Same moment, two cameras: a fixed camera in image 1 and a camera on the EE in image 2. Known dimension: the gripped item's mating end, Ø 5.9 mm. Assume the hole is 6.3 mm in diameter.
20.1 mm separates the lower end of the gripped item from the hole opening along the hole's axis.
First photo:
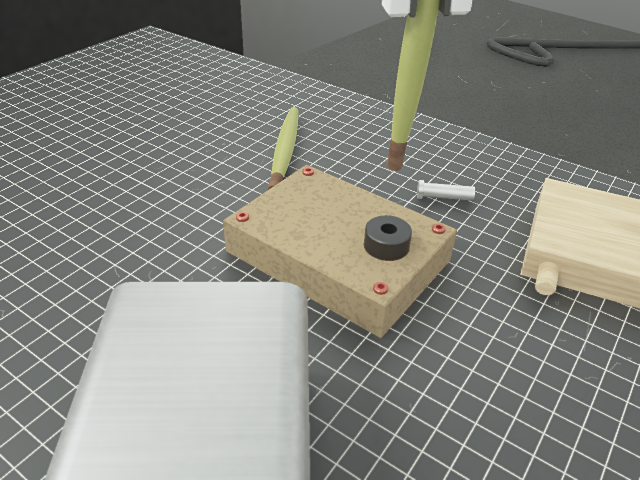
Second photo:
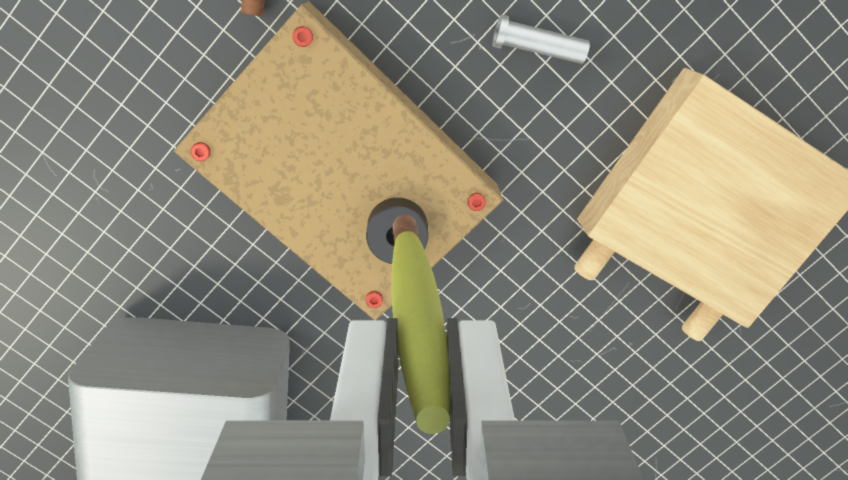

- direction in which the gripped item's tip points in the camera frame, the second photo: [-0.07, -0.36, 0.93]
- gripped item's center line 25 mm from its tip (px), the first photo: (406, 102)

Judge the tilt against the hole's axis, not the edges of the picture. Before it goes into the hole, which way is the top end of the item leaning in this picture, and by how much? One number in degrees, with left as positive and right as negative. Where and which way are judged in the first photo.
-3°
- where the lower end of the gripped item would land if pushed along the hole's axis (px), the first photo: (388, 211)
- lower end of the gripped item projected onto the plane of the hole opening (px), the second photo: (405, 200)

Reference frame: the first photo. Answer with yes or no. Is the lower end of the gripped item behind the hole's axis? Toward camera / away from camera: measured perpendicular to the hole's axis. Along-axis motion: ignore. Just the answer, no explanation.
yes

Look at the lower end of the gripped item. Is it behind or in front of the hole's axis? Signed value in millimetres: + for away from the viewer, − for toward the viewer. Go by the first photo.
11
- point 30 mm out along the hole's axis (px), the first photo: (397, 158)
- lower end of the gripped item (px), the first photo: (394, 166)
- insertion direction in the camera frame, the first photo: [-0.03, 0.77, 0.64]

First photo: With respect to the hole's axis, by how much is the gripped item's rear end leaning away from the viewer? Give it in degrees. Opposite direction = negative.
1
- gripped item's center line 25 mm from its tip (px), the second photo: (410, 266)
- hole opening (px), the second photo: (397, 236)
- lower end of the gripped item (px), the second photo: (404, 225)
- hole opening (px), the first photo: (388, 228)

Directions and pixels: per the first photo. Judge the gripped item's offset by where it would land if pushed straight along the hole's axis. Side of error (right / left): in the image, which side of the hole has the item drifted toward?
Left

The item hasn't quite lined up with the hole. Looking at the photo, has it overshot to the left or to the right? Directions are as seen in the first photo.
It has overshot to the left.
